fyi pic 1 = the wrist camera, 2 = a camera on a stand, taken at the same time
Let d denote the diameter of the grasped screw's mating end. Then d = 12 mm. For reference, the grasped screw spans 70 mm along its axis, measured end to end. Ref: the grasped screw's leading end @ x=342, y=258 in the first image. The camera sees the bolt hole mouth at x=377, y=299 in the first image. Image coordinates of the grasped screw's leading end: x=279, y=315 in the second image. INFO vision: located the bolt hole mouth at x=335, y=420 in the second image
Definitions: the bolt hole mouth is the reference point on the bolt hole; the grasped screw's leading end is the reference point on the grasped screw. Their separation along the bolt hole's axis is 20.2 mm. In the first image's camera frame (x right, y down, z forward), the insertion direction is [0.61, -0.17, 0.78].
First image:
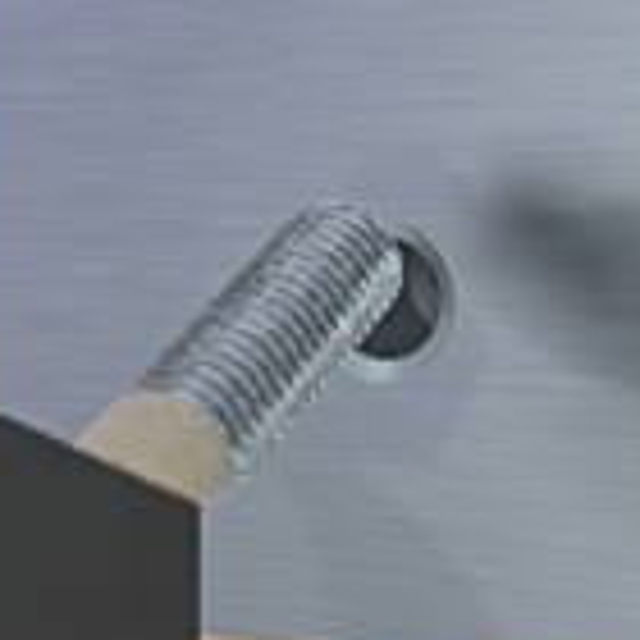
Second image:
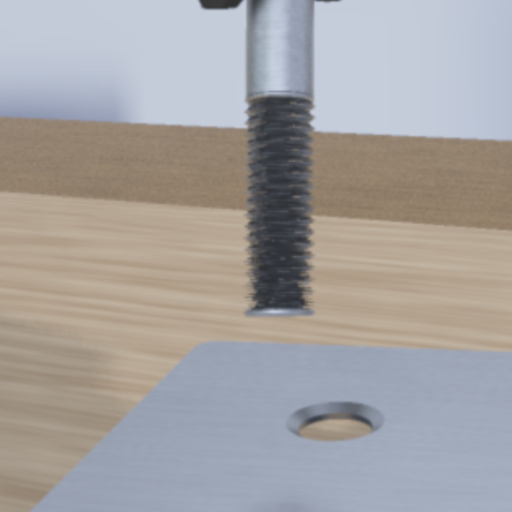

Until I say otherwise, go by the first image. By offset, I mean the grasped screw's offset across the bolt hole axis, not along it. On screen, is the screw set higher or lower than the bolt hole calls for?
higher
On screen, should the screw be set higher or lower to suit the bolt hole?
lower
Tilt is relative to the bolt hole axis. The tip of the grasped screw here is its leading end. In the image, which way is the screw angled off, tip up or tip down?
Tip up
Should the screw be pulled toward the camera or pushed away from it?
pushed
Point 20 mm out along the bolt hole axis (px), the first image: x=276, y=327
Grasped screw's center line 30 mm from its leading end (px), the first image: x=196, y=421
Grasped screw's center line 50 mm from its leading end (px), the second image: x=280, y=18
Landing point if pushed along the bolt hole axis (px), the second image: x=283, y=434
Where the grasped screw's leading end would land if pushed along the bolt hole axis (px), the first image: x=442, y=234
